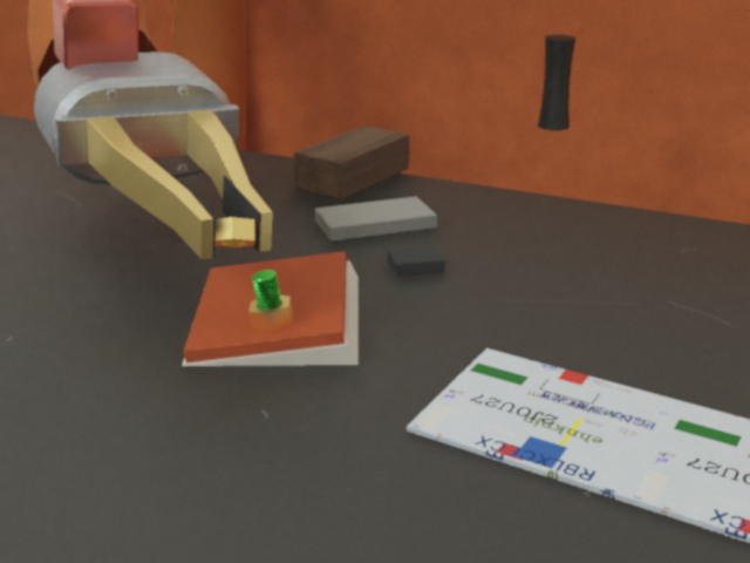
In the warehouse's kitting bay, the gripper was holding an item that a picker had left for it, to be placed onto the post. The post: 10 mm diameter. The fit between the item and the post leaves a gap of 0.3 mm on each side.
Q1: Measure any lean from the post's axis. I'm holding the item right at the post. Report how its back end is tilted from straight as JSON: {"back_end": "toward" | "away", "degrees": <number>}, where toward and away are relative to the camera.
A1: {"back_end": "away", "degrees": 31}

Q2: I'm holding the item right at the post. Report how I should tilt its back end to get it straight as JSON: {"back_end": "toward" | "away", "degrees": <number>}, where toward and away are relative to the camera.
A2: {"back_end": "toward", "degrees": 31}

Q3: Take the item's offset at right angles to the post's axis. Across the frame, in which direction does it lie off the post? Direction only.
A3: left

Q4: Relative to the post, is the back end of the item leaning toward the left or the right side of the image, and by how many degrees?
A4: Toward the right side, 11 degrees

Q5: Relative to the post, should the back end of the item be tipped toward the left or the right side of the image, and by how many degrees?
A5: Toward the left side, 11 degrees
